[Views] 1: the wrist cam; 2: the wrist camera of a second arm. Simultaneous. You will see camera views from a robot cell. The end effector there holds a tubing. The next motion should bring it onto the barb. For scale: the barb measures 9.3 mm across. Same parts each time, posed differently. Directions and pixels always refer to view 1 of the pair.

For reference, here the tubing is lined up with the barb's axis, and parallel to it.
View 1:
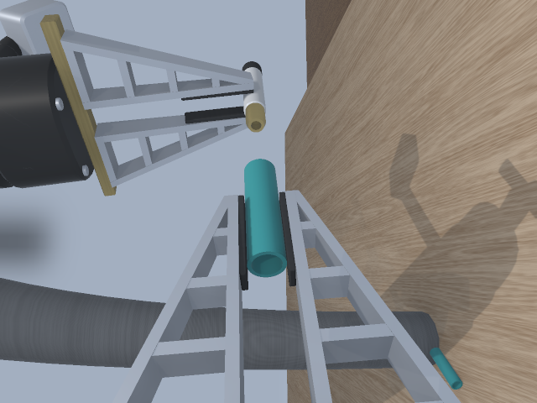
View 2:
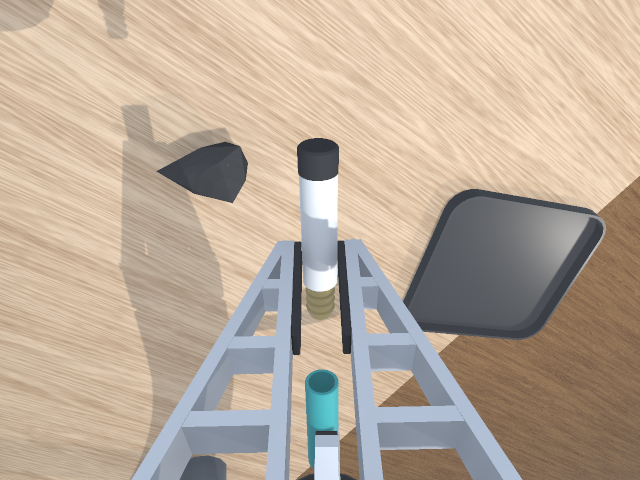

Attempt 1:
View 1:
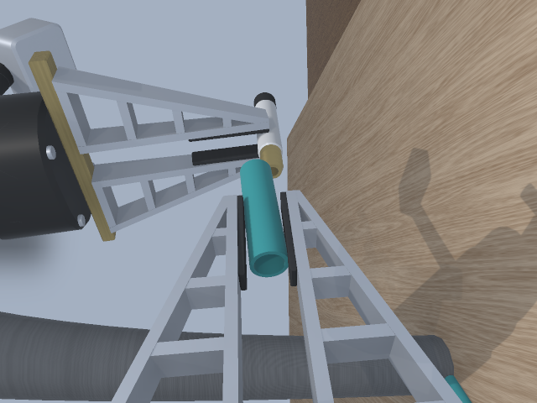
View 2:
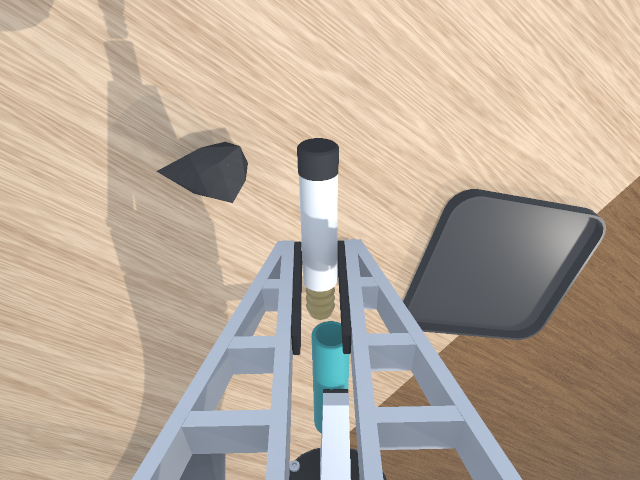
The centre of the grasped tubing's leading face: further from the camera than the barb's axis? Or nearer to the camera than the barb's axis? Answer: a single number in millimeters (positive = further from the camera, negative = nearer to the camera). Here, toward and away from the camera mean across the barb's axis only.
-3.4

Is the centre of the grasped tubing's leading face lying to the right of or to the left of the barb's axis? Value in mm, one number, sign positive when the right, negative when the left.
-6.7

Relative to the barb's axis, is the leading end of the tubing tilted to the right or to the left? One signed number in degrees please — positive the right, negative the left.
-3
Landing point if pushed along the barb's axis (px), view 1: x=255, y=166

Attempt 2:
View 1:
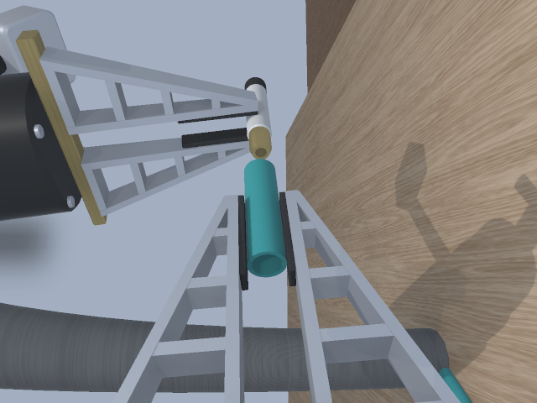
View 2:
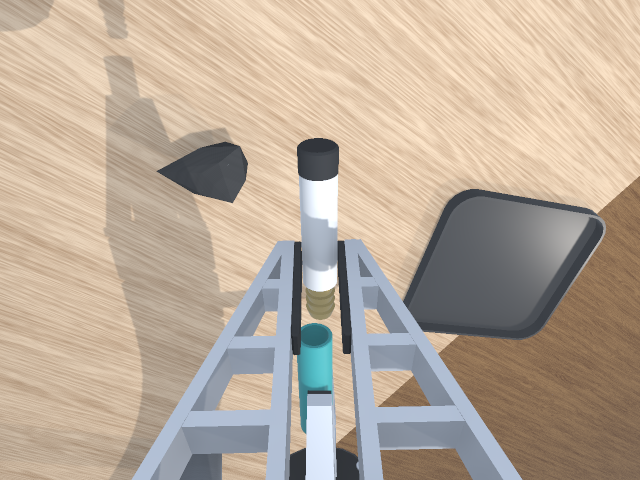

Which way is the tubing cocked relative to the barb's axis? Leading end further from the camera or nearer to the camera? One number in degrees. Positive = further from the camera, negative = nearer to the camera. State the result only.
0

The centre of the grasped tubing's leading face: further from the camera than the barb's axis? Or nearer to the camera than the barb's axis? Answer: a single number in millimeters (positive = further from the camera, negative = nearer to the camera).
2.2

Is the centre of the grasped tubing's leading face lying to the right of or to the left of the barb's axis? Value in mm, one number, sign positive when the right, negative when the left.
-1.1

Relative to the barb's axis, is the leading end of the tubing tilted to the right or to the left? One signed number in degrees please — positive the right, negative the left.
0
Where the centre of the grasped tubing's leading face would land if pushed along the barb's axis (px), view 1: x=258, y=157
